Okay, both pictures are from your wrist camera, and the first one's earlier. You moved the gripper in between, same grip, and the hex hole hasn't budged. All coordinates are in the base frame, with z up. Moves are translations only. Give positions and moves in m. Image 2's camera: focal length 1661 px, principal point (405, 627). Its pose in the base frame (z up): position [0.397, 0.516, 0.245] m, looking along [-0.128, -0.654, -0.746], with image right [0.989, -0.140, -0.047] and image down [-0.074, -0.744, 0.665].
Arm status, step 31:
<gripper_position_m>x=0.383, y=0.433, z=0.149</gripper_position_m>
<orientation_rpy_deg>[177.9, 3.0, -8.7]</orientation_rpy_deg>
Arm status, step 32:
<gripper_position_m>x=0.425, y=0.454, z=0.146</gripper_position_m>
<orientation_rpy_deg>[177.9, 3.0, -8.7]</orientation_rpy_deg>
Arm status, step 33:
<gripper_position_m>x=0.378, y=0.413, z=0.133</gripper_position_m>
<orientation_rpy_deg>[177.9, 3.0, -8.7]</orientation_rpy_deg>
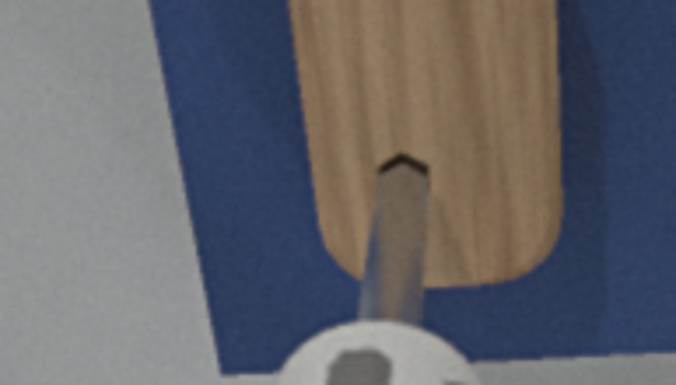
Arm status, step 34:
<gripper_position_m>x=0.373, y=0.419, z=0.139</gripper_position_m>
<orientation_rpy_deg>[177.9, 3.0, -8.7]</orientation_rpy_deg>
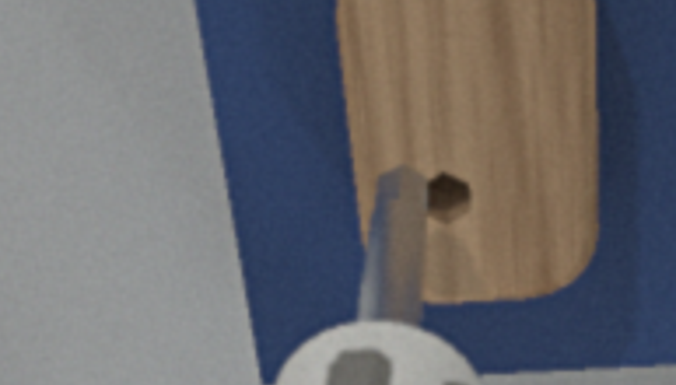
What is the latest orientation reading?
[177.9, 3.0, -8.7]
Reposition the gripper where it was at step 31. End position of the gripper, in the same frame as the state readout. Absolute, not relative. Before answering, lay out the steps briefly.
Now at x=0.373, y=0.419, z=0.139
Move by x=0.010, y=0.014, z=0.010
x: 0.373 + 0.010 = 0.383
y: 0.419 + 0.014 = 0.433
z: 0.139 + 0.010 = 0.149
Answer: x=0.383, y=0.433, z=0.149
